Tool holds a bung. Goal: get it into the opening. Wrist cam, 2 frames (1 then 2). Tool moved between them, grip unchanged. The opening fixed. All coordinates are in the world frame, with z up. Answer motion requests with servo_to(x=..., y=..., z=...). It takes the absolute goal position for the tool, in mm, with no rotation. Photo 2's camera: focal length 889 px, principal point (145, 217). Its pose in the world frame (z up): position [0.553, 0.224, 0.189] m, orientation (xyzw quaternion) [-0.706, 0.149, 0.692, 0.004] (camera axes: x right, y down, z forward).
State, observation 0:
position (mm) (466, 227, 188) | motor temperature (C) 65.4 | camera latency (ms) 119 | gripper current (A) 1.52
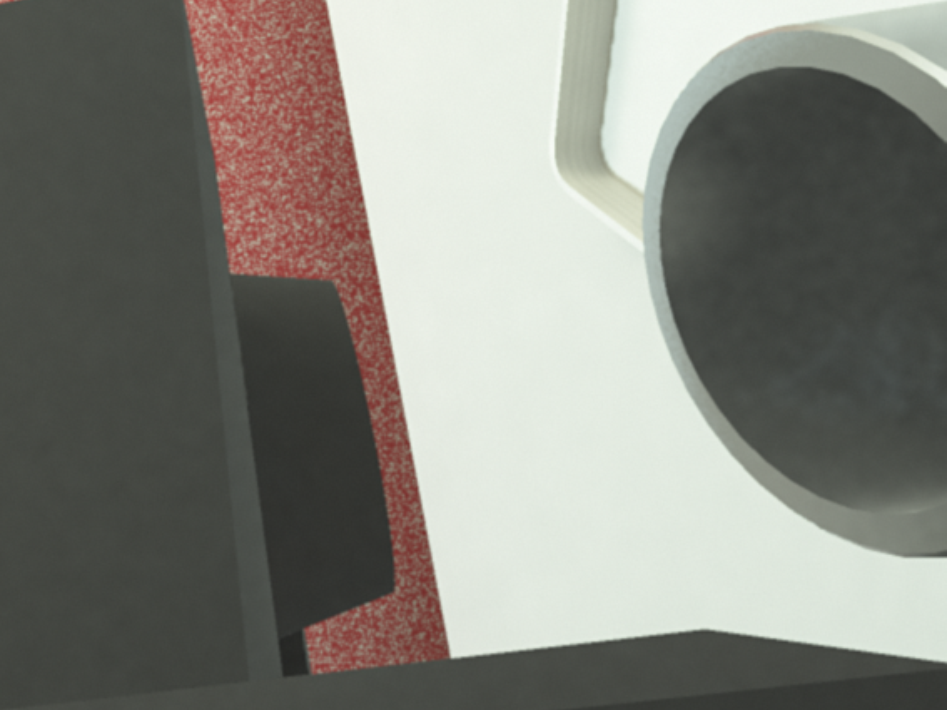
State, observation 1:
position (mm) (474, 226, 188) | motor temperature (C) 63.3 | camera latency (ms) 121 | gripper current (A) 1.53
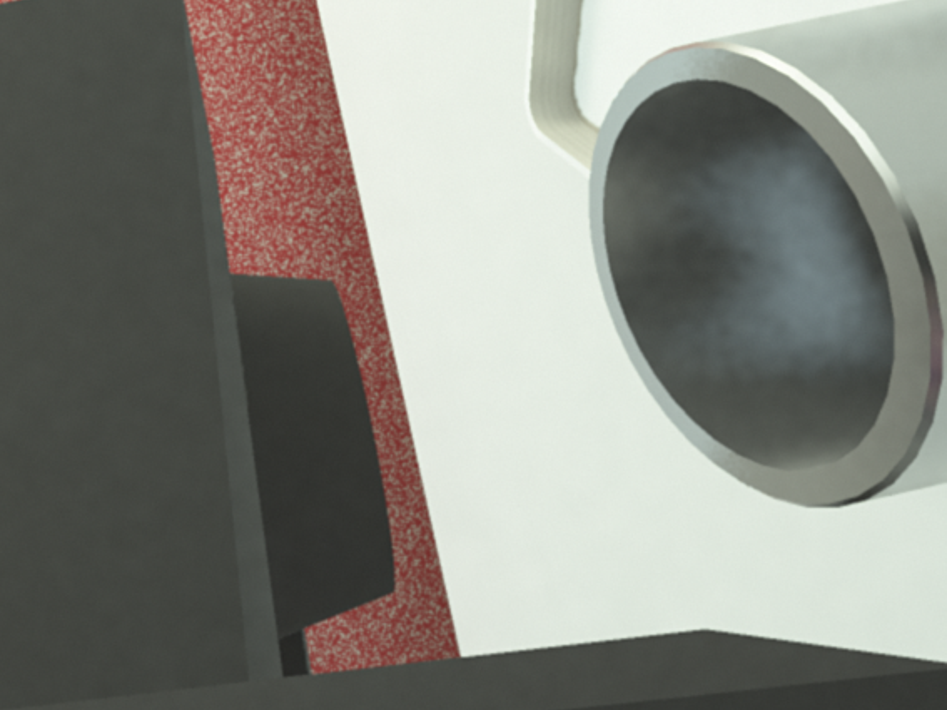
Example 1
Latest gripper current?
1.53 A
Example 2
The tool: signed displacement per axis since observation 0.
(8, -1, 0)
